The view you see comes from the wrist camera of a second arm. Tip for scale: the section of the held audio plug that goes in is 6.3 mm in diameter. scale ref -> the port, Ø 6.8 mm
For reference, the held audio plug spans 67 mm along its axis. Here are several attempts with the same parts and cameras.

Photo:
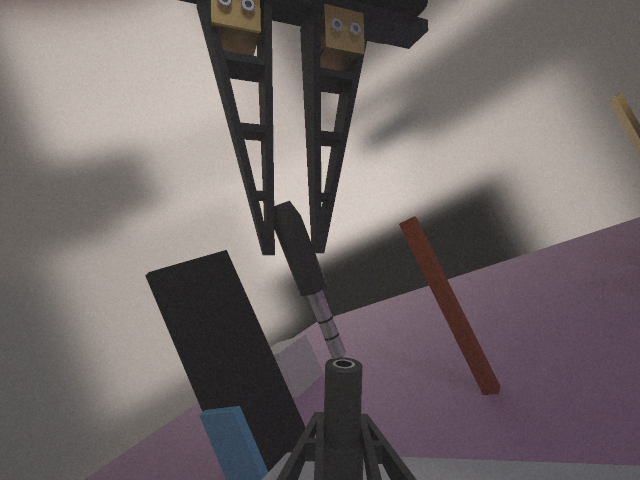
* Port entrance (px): (343, 363)
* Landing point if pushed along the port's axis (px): (339, 363)

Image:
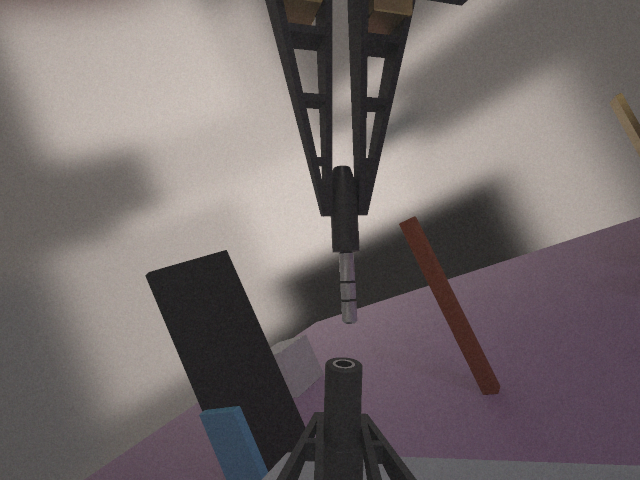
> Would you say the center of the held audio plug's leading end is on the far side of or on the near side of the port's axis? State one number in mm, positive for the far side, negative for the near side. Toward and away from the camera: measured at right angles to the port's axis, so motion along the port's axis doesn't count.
1.7
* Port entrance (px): (343, 363)
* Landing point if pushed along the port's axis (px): (348, 362)

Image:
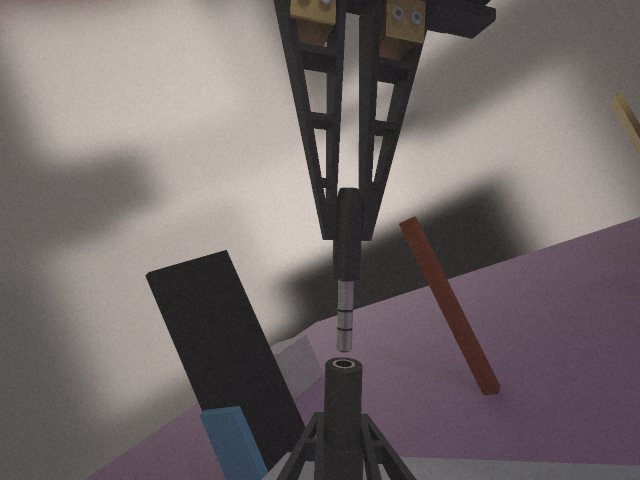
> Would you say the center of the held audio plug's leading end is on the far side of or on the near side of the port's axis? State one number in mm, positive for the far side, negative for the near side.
0.0
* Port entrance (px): (343, 363)
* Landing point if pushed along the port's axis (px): (343, 363)

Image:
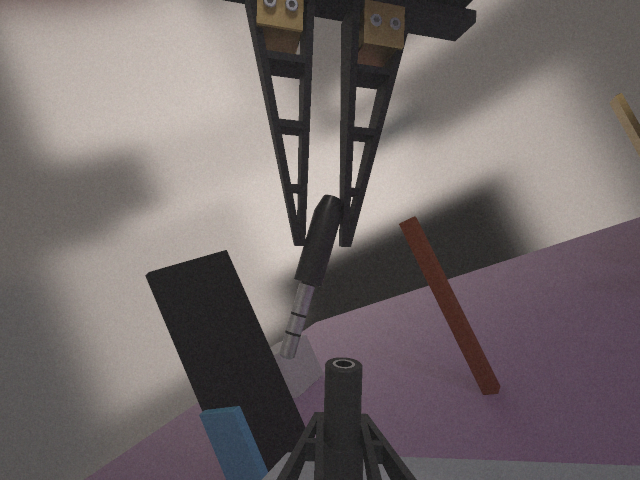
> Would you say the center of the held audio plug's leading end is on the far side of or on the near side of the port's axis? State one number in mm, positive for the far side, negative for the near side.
-7.8
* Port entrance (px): (343, 363)
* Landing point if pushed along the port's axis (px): (285, 370)

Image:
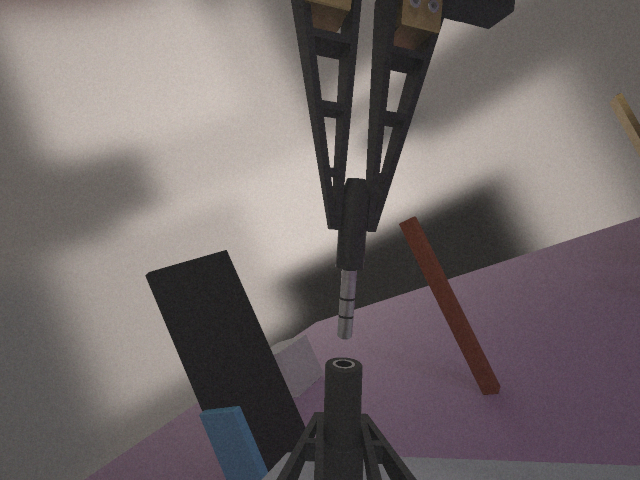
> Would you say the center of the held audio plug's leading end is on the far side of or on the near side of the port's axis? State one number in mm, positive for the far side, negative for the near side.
3.9
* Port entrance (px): (343, 363)
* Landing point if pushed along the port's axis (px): (343, 360)

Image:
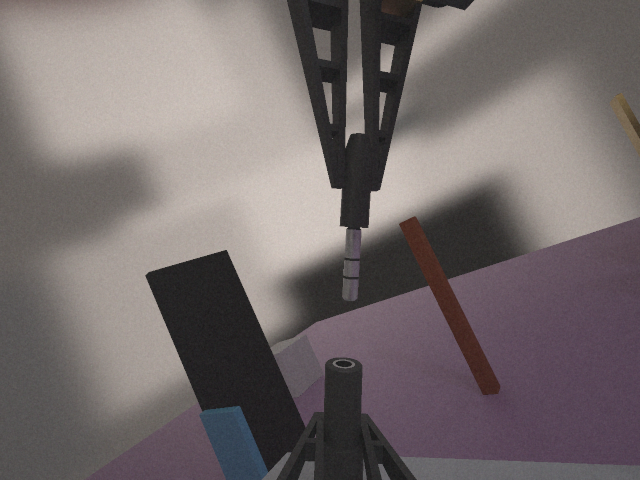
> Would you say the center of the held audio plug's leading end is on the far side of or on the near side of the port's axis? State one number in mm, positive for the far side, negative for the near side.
0.5
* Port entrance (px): (343, 363)
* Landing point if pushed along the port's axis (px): (347, 363)

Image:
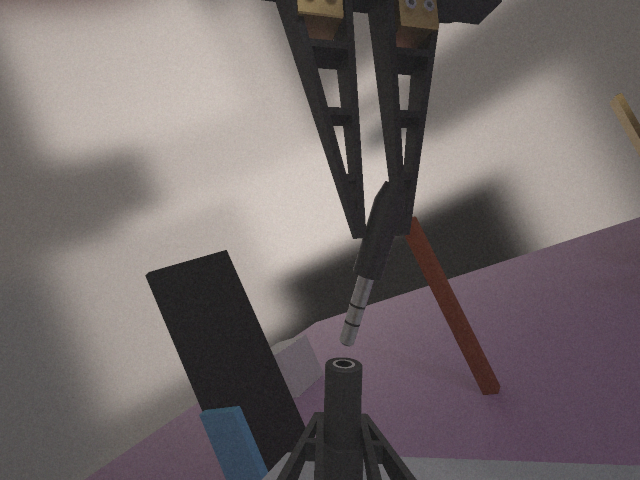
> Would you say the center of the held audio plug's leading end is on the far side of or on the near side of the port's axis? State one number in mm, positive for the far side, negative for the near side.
-1.2
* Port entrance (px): (343, 363)
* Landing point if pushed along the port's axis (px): (345, 365)

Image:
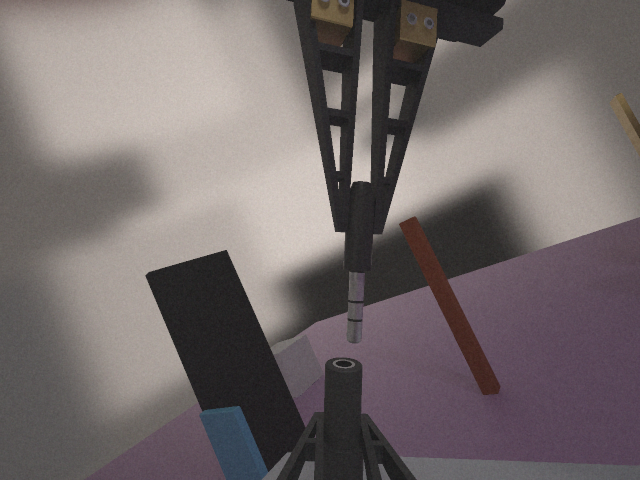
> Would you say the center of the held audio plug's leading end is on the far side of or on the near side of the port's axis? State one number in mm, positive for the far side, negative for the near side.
1.8
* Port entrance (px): (343, 363)
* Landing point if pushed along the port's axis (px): (353, 362)
